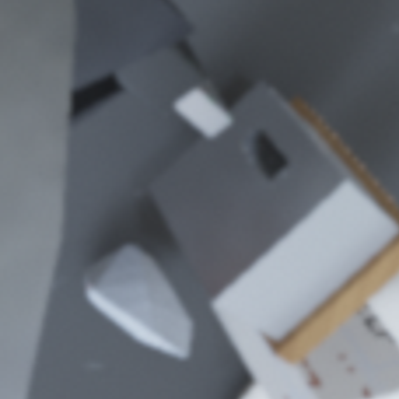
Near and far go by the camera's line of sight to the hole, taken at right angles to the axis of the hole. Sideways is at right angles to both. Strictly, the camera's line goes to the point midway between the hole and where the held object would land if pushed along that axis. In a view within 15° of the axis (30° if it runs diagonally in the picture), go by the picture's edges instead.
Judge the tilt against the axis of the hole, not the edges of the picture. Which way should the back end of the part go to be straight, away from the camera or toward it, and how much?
Away from the camera, 8.1 degrees.
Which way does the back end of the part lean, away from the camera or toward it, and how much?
Toward the camera, 8.1 degrees.
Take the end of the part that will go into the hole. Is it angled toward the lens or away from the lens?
Away from the lens
